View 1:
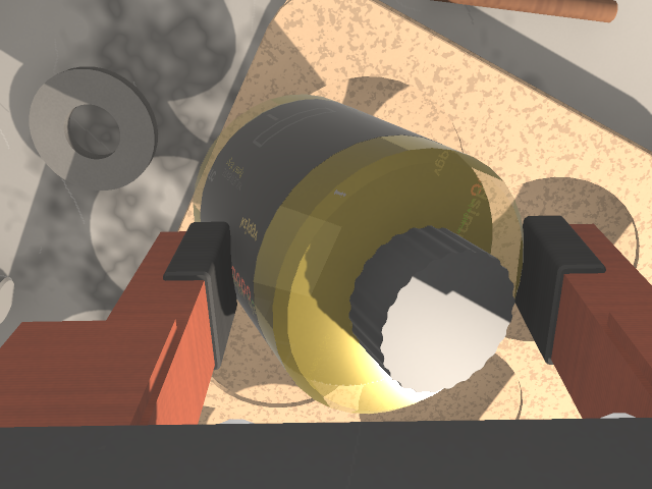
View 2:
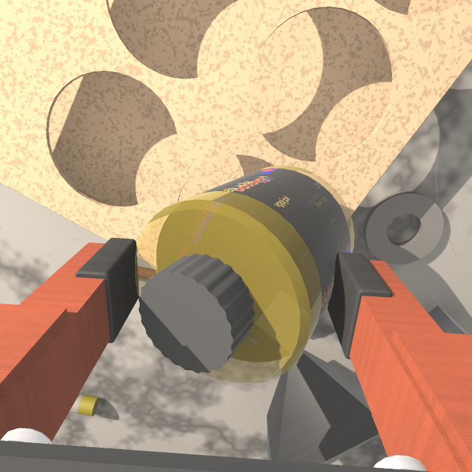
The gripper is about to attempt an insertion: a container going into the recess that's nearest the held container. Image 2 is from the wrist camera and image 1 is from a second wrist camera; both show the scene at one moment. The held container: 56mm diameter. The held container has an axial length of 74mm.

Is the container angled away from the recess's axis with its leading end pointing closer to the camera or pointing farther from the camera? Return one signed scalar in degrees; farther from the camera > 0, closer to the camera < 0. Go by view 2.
3

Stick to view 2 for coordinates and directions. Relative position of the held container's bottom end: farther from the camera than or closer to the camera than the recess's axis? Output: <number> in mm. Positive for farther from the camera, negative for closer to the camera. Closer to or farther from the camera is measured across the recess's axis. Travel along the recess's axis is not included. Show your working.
View 2: leading end at (286, 231), recess at (238, 218)
View 1: leading end at (293, 197), recess at (366, 176)
Let g be the gap along the axis, d the offset away from view 2's camera, and s the offset to the right in view 2
s ≈ 20.4 mm
In view 2 it looks 3.7 mm out along the axis: 0.32 g + 0.93 d - 0.19 s = 3.7
In view 1 it looks 2.7 mm out along the axis: 0.33 g - 0.94 d + 0.02 s = 2.7
Solving: g = 15.2 mm, d = 2.9 mm
So: 2.9

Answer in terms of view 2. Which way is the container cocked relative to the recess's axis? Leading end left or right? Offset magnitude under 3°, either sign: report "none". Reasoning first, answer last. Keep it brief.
Leading end at (286, 231)
50 mm back along its center line: (229, 282)
If it were straight, that would be at (302, 292)
The difference has a component of 71.7 px left
At about 3.39 px/mm, that's 71.7 / 3.39 = 21.2 mm
Its tail end leans asin(21.2 / 50) = 25° that way, so its leading end points right
So: Right

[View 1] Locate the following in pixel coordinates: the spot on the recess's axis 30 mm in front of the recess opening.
(371, 215)

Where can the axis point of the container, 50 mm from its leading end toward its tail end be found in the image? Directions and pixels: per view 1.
(382, 269)

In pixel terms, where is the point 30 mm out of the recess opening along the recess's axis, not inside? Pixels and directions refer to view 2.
(235, 242)

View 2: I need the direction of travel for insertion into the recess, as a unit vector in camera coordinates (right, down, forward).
[0.04, -0.36, 0.93]

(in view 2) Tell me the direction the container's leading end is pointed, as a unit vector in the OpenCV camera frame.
[0.46, -0.32, 0.83]

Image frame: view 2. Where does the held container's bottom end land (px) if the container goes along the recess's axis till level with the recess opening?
(282, 220)

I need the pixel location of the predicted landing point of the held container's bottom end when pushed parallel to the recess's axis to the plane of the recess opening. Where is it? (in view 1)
(296, 178)

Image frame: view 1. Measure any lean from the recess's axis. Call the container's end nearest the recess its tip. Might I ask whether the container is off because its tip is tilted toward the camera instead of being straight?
No
